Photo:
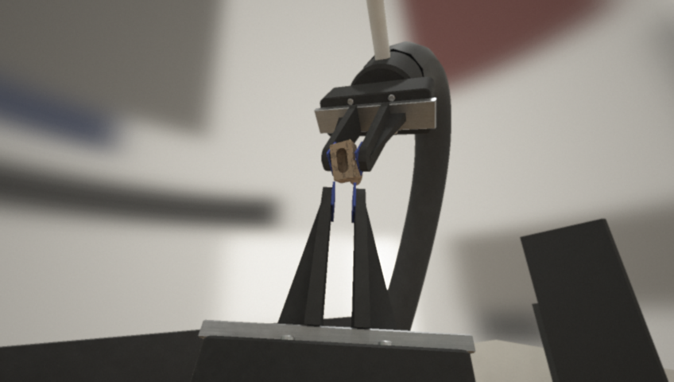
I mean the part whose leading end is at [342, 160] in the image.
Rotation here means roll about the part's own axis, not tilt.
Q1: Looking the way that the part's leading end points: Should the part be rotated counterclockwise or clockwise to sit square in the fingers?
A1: counterclockwise
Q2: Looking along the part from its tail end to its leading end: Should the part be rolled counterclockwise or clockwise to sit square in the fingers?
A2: counterclockwise
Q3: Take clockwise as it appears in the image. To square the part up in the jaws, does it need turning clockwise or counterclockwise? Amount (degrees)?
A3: clockwise, 13°
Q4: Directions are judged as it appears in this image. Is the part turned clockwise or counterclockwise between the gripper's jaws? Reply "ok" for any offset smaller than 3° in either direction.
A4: counterclockwise
